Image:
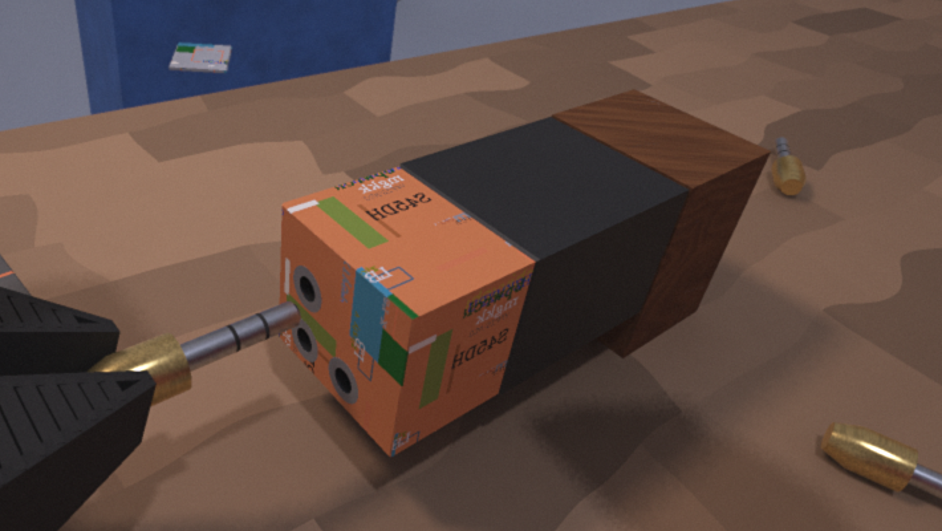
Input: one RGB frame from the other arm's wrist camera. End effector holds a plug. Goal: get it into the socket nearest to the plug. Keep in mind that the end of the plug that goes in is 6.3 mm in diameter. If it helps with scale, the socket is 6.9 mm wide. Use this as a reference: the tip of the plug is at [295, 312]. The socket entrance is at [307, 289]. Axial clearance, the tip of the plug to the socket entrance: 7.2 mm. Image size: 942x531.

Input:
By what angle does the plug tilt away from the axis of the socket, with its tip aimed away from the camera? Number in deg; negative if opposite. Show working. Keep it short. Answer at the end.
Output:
If it were straight, the plug would be seen about 65° from end-on
It's seen about 65° from end-on
Its rear end leans 65 - 65 = 0°
Answer: 0

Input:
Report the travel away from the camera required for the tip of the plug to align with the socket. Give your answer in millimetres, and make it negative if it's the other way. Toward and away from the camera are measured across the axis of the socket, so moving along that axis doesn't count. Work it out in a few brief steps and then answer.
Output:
Tip at [295, 312], socket at [307, 289]
Gap along the axis ≈ 7.2 mm
Pushed straight in, it lands at [320, 301]
Its miss has a component of 7.8 px closer to the camera
Scale that way ≈ 1.89 px/mm
Offset = 7.8 / 1.89 = 4.1 mm
Answer: 4.1
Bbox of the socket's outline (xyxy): [299, 275, 315, 302]
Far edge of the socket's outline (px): [301, 291]
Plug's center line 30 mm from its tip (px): [177, 361]
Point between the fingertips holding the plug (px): [126, 380]
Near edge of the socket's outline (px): [313, 286]
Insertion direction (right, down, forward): [0.78, -0.30, 0.54]
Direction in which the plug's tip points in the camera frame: [0.78, -0.30, 0.54]
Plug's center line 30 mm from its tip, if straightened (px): [177, 361]
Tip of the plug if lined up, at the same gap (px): [282, 299]
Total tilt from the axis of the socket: 0°
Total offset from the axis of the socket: 5.8 mm
